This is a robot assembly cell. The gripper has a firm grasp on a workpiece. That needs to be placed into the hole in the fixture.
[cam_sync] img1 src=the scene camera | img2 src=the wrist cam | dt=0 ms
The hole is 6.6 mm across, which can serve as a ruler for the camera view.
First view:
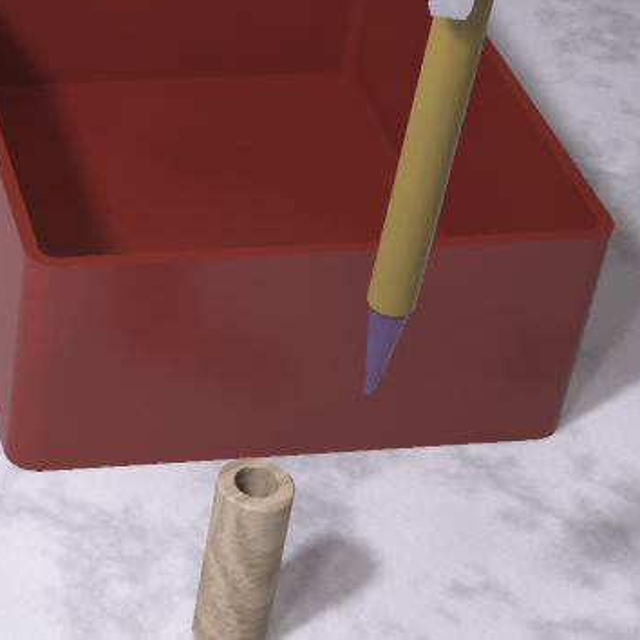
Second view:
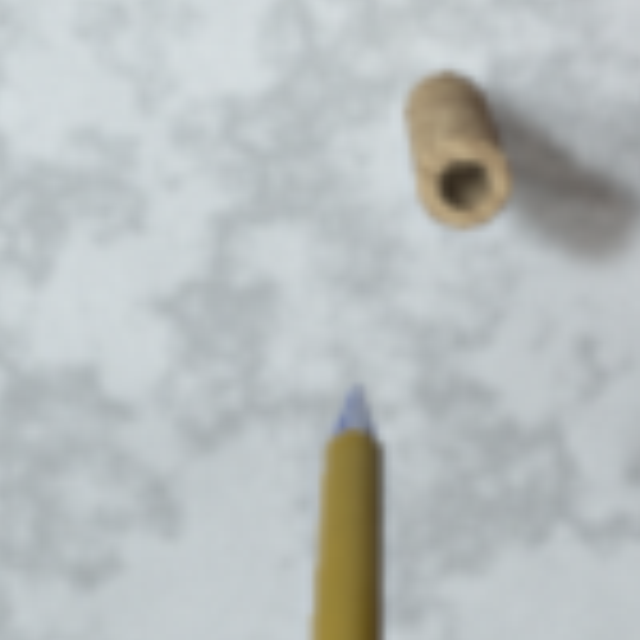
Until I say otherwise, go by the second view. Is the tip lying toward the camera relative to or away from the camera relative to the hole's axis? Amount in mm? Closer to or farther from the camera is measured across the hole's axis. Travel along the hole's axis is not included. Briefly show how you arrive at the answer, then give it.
The second view: tip at (356, 388), hole at (464, 185)
The first view: tip at (368, 392), hole at (256, 482)
Let g be the gap along the axis, d the offset away from the second view's camera, and s the offset to the right in the second view
s ≈ -15.2 mm
In the second view it looks 18.3 mm out along the axis: 0.31 g + 0.94 d + 0.1 s = 18.3
In the first view it looks 14.8 mm out along the axis: 0.74 g + 0.09 d + 0.66 s = 14.8
Solving: g = 32.3 mm, d = 10.4 mm
So: away, 10.4 mm

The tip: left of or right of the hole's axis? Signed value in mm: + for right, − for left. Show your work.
Tip at (356, 388), hole at (464, 185)
Gap along the axis ≈ 32.1 mm
Pushed straight in, it lands at (350, 282)
Its miss has a component of 126.3 px left
Scale that way ≈ 8.3 px/mm
Offset = 126.3 / 8.3 = 15.2 mm
So: -15.2

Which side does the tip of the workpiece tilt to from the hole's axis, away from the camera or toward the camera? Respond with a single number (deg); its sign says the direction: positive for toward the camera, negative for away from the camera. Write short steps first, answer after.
Tip at (356, 388)
30 mm back along its center line: (351, 523)
If it were straight, that would be at (363, 518)
The difference has a component of 3.8 px away from the camera
At about 9.56 px/mm, that's 3.8 / 9.56 = 0.4 mm
Its rear end leans asin(0.4 / 30) = 1° that way, so its tip points toward the camera
So: 1

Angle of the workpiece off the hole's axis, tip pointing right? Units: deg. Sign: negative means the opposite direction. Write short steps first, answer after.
Tip at (356, 388)
30 mm back along its center line: (351, 523)
If it were straight, that would be at (363, 518)
The difference has a component of 12.9 px left
At about 10.78 px/mm, that's 12.9 / 10.78 = 1.2 mm
Its rear end leans asin(1.2 / 30) = 2° that way, so its tip points right
So: 2
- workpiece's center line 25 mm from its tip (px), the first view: (404, 249)
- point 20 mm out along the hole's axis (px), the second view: (477, 240)
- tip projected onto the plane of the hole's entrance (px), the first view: (331, 563)

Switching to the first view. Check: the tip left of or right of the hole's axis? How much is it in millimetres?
right, 12.6 mm

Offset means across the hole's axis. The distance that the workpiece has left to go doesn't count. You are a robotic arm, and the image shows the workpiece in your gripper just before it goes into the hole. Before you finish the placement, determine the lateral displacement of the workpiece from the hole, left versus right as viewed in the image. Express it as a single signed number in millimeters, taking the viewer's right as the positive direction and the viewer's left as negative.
+12.6 mm

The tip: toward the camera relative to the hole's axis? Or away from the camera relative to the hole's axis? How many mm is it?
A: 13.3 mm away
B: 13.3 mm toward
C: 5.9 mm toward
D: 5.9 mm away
B
